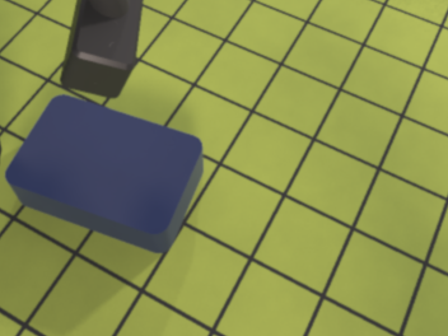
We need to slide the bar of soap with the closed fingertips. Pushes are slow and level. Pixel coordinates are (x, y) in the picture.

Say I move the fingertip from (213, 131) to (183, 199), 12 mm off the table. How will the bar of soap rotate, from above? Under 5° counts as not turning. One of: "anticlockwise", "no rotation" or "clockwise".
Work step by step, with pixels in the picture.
In the picture, it goes mostly down.
The center of mass is at (109, 171).
The push's line passes right of the center of mass.
Pushing down, right of the center of mass, turns it clockwise.
Answer: clockwise
